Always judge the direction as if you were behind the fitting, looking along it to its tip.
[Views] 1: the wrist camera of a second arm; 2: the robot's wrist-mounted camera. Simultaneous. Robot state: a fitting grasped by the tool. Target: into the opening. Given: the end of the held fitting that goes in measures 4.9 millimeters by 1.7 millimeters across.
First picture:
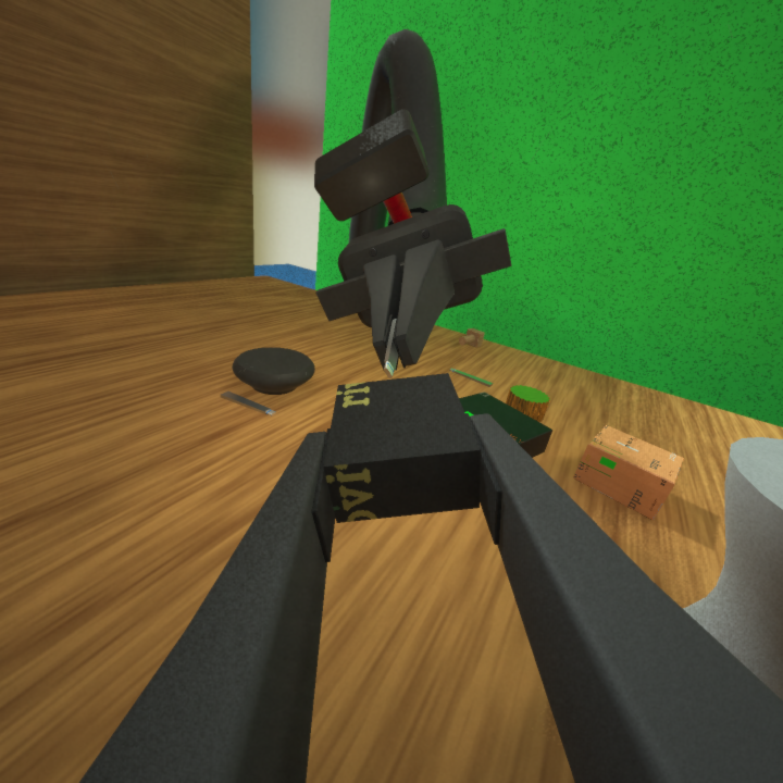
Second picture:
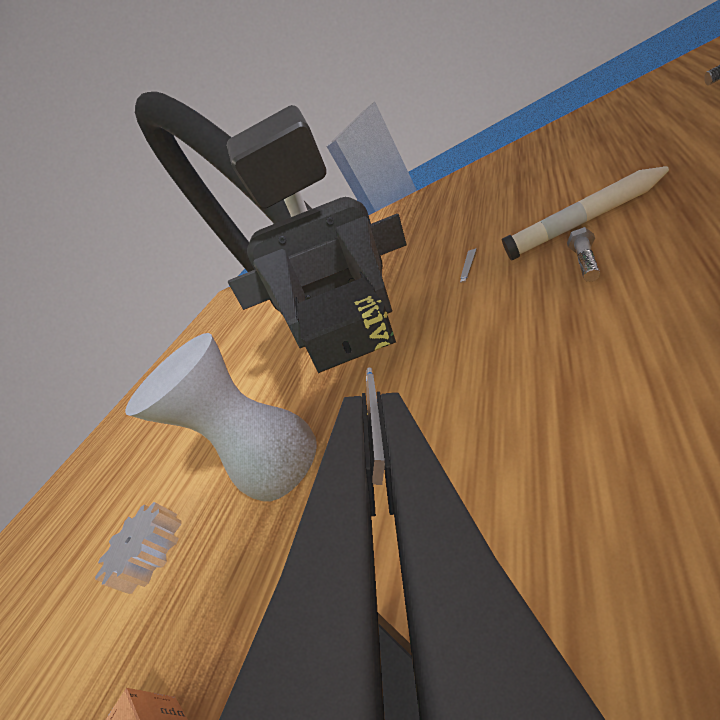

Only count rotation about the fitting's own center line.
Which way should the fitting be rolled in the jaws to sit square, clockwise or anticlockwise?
anticlockwise
